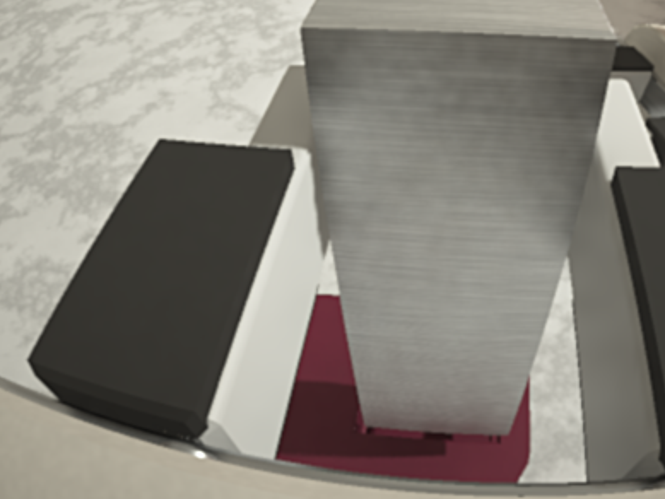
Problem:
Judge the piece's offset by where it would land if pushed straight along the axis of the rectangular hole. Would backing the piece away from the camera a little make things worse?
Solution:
No
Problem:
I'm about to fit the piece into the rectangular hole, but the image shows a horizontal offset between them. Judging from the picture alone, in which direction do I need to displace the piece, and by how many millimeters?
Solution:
Left, 3.0 mm.
